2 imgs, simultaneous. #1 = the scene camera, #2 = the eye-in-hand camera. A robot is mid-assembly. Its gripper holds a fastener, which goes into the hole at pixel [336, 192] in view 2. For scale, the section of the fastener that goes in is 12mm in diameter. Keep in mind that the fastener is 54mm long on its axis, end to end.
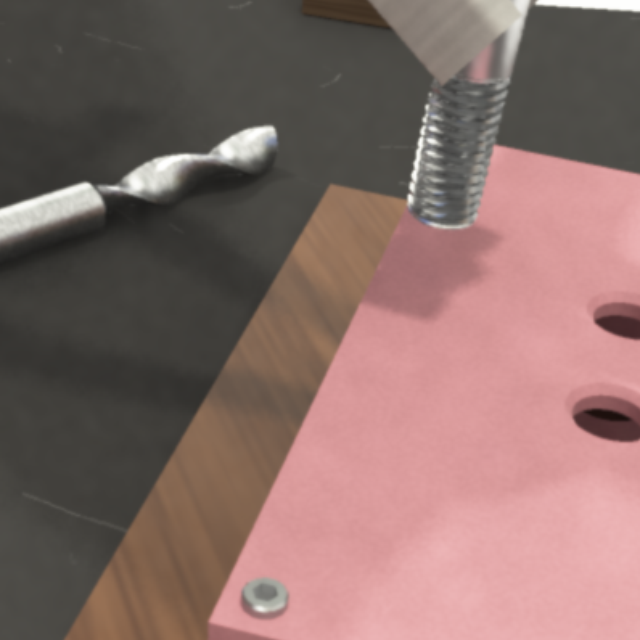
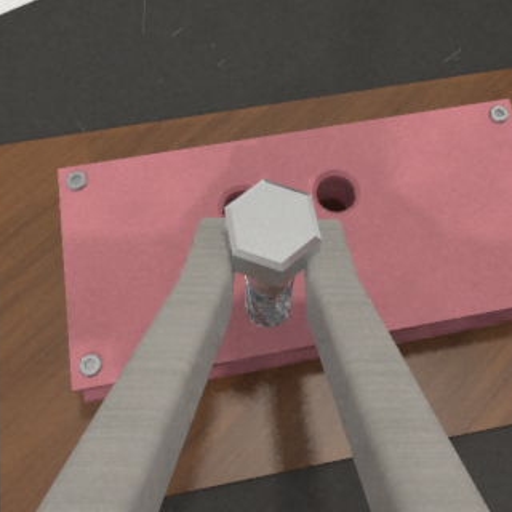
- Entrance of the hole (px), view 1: x=613, y=411
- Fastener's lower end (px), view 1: x=441, y=212
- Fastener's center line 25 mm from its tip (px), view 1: x=473, y=68
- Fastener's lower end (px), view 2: x=268, y=307
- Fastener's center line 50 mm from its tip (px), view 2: x=272, y=229
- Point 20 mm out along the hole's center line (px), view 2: x=342, y=164
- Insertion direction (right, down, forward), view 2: [-0.04, 0.46, 0.89]
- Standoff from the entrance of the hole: 12.2 mm
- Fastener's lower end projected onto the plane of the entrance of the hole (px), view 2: x=267, y=318
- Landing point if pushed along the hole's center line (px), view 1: x=431, y=277
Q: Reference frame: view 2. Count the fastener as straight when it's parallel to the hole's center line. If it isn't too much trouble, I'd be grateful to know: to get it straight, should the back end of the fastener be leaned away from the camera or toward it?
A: Toward
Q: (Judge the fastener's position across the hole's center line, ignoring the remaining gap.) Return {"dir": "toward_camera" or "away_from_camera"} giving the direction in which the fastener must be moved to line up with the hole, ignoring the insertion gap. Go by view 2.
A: {"dir": "away_from_camera"}
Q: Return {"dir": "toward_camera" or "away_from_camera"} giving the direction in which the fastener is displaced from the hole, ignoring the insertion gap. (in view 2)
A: {"dir": "toward_camera"}
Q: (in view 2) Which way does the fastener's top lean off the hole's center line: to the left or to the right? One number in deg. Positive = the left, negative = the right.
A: 0
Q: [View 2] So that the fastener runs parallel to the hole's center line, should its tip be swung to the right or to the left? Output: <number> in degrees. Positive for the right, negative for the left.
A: 0
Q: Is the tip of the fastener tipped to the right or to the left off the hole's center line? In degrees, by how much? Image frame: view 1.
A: Left, 4°
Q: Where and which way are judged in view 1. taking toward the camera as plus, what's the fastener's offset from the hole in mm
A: -28.7 mm
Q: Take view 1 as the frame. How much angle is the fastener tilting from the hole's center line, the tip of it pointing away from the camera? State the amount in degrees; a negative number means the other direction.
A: 1
